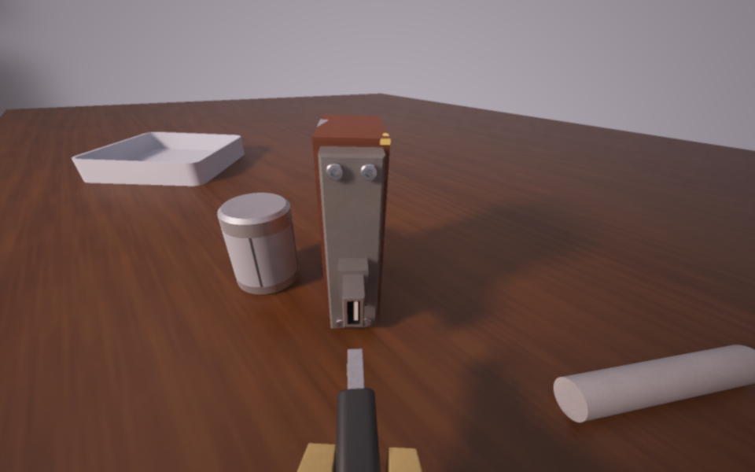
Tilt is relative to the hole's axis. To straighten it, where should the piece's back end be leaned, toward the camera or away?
It should be leaned toward the camera.
